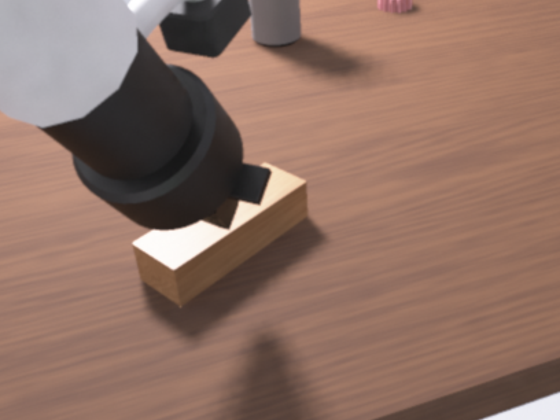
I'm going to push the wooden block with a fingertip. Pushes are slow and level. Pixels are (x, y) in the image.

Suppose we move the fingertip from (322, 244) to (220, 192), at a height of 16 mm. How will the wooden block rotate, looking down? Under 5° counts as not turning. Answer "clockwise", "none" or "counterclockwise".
counterclockwise

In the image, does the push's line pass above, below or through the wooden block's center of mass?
Above it

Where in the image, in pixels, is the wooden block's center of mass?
(226, 228)
